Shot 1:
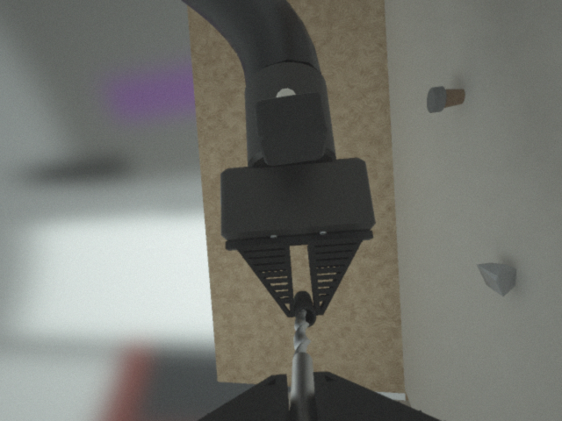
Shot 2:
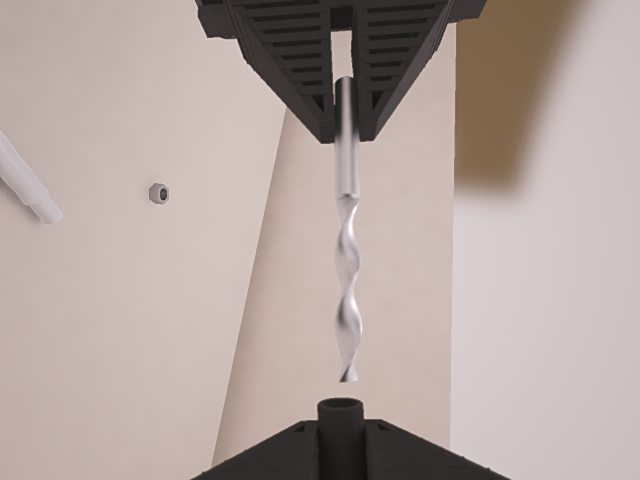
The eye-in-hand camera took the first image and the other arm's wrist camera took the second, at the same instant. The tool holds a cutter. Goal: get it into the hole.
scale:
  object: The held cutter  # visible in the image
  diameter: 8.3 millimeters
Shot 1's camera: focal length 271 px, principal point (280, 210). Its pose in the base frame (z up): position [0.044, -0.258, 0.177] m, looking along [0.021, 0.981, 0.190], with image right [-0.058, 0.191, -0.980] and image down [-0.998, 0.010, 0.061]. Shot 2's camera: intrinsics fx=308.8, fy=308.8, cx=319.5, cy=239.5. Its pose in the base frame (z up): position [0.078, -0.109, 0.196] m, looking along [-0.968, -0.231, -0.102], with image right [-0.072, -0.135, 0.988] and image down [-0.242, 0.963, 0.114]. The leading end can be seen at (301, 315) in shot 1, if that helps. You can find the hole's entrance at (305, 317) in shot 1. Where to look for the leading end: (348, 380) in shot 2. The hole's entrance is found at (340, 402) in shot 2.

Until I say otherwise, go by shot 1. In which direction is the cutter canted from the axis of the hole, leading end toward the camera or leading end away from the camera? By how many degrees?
away, 1 degree
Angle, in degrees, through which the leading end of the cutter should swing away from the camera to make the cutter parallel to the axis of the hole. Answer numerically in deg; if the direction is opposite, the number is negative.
-1
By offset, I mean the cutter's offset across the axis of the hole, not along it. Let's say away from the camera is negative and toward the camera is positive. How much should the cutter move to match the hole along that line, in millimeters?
-4 mm
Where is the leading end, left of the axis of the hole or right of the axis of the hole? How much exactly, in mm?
left, 2 mm
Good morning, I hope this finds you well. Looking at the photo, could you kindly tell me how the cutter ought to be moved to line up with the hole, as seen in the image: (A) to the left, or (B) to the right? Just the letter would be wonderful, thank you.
B
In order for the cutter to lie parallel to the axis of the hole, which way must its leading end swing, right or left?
left
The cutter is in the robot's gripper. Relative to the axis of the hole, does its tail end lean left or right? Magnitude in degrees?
left, 3 degrees
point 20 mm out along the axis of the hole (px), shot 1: (308, 330)
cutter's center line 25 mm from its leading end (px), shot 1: (302, 332)
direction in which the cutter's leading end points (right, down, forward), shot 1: [0.07, 0.03, 1.00]
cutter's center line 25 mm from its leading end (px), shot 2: (347, 290)
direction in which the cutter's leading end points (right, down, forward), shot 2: [-0.01, 0.97, -0.22]
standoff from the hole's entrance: 7 mm
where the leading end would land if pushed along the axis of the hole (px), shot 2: (349, 406)
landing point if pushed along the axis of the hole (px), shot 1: (301, 311)
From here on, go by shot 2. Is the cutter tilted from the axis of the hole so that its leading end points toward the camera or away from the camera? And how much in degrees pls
away, 1 degree
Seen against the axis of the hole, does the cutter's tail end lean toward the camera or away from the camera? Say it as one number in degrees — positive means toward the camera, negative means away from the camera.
1
